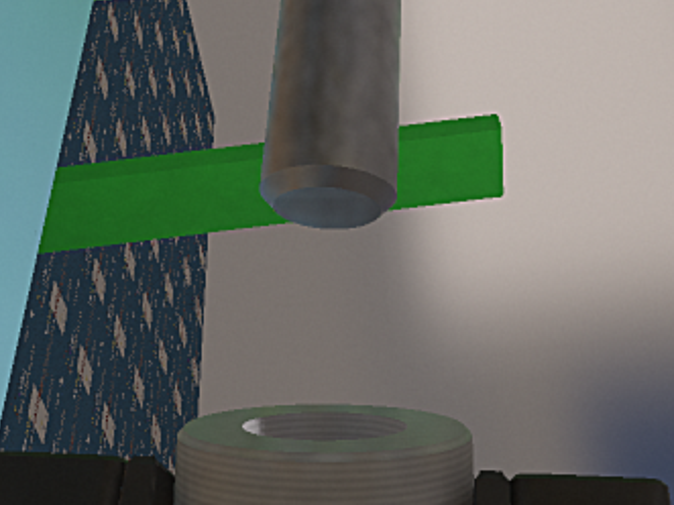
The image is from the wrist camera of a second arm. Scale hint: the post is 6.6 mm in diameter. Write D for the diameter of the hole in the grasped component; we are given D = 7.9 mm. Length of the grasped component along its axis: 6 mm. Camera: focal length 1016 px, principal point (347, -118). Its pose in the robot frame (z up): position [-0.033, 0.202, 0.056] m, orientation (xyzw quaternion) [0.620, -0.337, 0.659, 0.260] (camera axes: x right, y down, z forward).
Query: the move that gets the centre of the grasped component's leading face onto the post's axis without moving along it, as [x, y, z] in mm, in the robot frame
[0.0, 6.9, 0.2]
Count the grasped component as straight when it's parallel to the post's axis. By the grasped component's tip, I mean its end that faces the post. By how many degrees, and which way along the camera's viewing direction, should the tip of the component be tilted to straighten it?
20.0° away from the camera
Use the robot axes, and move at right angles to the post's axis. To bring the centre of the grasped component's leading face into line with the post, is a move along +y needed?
Yes
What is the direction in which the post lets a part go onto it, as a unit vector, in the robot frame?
[0.99, 0.00, 0.15]
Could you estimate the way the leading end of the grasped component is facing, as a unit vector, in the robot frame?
[0.93, 0.35, 0.12]
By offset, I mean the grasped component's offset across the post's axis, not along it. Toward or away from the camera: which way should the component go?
Toward the camera
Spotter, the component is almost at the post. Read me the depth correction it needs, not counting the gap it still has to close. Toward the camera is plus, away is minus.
+6.9 mm
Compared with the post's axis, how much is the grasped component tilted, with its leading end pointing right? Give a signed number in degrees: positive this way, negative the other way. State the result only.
-3.3
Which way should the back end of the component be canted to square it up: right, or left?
It should be canted left.
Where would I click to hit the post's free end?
(327, 209)
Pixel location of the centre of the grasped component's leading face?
(325, 425)
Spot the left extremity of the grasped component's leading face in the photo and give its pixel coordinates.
(178, 425)
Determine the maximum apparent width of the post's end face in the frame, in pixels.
108
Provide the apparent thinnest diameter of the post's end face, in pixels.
42
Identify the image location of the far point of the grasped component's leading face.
(323, 403)
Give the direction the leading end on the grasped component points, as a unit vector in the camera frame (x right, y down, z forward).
[0.00, -0.94, 0.33]
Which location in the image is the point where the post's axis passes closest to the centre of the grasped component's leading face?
(315, 388)
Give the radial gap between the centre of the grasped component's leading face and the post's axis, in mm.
6.9
